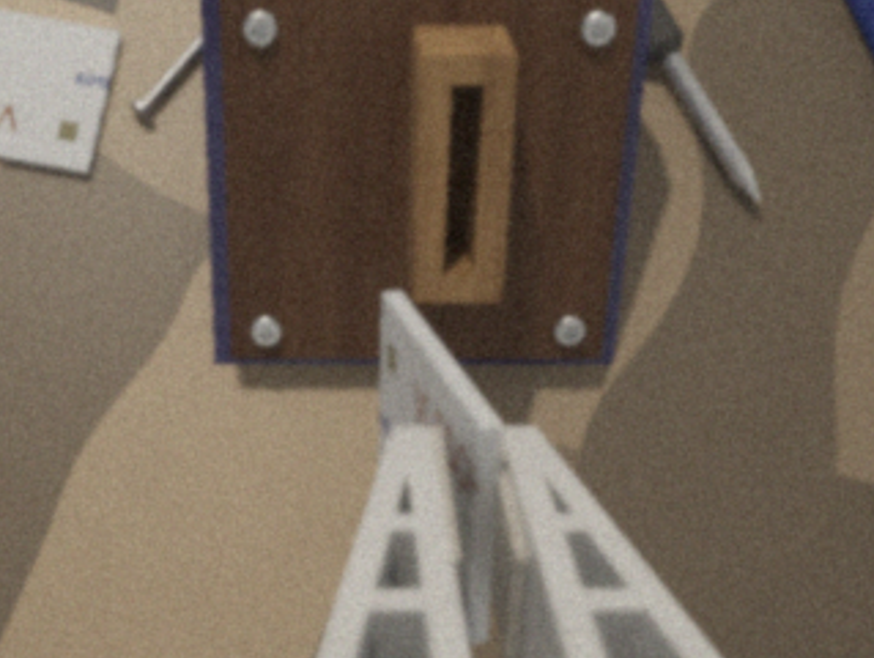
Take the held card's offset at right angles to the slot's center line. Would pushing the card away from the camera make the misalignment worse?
Yes
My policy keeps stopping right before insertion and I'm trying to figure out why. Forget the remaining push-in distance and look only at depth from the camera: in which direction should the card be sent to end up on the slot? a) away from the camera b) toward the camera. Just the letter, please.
b
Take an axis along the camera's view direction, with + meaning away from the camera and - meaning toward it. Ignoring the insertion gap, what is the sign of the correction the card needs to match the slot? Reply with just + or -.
-
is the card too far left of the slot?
yes
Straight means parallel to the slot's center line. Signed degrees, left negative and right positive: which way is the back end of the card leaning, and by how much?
+14°
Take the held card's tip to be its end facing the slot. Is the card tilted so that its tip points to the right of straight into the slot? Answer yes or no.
no
